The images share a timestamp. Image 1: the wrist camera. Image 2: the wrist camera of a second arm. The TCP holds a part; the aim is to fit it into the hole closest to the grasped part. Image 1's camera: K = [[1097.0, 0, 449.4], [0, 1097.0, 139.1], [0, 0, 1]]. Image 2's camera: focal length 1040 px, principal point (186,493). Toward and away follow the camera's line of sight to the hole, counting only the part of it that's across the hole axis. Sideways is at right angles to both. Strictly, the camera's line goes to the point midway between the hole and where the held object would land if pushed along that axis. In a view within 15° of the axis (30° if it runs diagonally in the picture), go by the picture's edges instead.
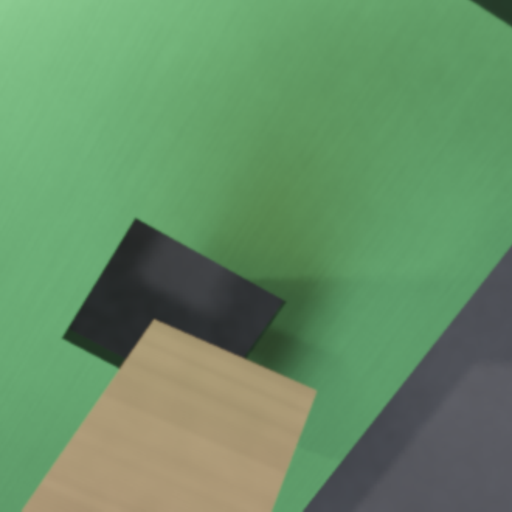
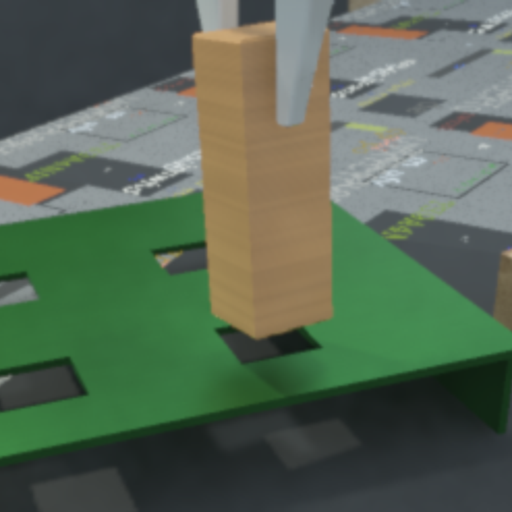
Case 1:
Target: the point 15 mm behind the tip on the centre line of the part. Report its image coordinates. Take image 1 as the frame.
(177,478)
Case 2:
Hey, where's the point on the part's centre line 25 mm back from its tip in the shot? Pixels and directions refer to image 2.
(267,237)
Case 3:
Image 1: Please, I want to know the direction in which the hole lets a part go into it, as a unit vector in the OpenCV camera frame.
[0.03, -0.41, 0.91]
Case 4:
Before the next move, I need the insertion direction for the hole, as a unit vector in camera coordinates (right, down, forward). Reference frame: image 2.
[0.05, 0.82, 0.57]
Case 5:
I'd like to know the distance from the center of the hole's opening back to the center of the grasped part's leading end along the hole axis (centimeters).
1.3
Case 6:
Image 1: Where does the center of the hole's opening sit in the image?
(172,320)
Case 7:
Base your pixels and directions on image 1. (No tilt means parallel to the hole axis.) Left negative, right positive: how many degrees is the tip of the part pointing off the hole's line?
5°
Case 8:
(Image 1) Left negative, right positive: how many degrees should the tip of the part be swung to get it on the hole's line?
-5°
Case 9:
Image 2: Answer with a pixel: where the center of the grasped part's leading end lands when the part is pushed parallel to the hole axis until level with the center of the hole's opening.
(271,355)
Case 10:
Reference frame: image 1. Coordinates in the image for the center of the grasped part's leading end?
(208,417)
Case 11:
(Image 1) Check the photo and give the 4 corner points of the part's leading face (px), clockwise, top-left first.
(160,323), (310,389), (255,505), (111,444)
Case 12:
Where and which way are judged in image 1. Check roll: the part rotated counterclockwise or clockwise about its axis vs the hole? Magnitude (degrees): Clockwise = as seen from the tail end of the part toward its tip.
9° counterclockwise
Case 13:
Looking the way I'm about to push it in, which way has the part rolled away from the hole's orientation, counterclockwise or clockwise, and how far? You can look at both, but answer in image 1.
Counterclockwise, 9°.
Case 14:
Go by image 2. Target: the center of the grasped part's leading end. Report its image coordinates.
(271,317)
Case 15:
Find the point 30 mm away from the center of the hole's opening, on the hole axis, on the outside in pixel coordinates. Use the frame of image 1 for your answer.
(116,439)
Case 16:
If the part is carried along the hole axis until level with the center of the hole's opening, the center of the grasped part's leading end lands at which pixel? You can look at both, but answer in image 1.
(226,368)
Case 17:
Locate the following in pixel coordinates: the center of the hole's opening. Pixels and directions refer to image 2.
(267,338)
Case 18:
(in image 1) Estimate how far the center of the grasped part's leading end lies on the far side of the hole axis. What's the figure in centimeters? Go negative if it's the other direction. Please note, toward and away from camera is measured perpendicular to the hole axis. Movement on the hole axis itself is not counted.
0.5
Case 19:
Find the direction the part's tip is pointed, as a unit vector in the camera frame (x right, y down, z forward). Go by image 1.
[0.10, -0.36, 0.93]
